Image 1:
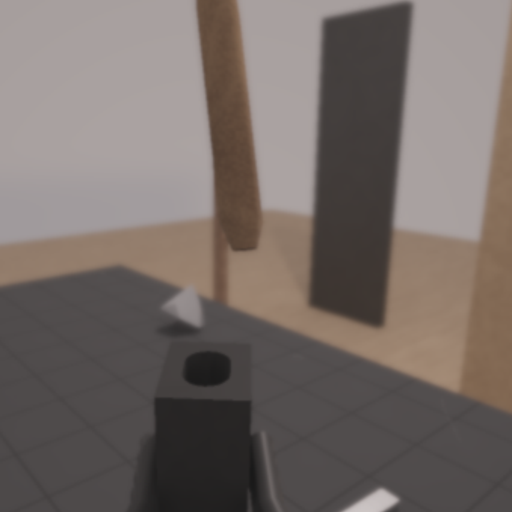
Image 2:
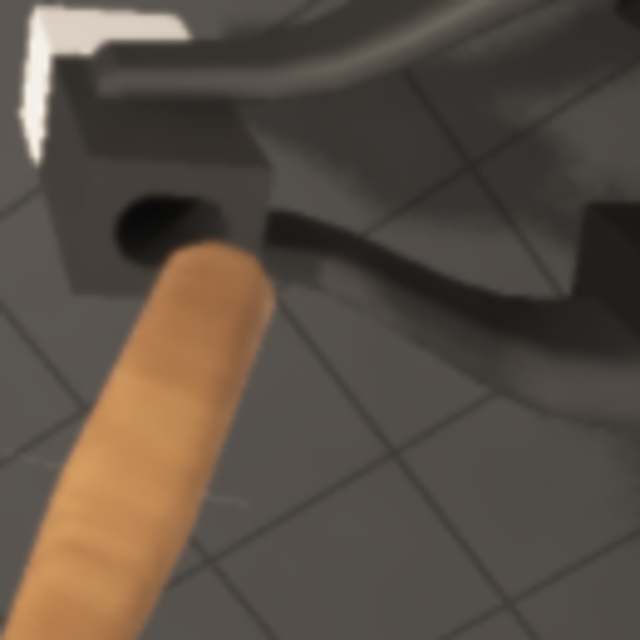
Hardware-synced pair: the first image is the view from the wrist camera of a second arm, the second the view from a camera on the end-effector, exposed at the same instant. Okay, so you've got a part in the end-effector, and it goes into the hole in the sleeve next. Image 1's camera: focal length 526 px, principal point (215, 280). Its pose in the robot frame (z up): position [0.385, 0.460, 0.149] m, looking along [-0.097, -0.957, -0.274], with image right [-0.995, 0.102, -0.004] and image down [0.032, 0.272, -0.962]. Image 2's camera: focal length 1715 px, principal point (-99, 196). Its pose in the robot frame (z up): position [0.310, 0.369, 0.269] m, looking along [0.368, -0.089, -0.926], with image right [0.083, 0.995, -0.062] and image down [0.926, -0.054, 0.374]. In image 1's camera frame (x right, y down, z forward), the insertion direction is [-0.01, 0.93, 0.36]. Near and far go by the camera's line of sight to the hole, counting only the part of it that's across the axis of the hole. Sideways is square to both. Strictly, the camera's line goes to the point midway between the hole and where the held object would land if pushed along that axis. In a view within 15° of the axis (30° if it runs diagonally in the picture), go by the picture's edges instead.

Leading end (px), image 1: (244, 249)
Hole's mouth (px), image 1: (207, 367)
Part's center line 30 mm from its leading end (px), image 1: (223, 54)
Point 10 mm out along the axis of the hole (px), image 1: (207, 312)
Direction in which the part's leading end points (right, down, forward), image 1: [0.11, 0.99, -0.03]
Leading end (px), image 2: (228, 265)
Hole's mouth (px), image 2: (171, 232)
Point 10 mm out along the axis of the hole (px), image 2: (190, 274)
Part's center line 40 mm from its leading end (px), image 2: (107, 545)
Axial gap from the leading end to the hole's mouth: 20.8 mm
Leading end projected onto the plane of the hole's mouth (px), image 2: (185, 179)
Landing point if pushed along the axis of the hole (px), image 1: (241, 370)
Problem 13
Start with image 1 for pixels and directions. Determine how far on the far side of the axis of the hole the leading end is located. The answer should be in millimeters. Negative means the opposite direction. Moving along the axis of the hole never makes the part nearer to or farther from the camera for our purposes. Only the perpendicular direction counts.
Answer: -0.8
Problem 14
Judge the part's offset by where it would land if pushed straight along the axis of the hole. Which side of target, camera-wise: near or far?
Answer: Near.
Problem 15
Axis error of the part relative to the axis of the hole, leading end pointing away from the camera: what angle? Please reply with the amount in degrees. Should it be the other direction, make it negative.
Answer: -22
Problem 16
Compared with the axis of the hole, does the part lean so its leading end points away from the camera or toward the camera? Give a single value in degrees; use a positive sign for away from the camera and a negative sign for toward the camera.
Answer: -22
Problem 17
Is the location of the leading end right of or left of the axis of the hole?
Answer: Right
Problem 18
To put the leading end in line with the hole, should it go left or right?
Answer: Left
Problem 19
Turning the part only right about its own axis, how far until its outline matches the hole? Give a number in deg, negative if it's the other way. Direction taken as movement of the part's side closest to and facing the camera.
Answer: +10
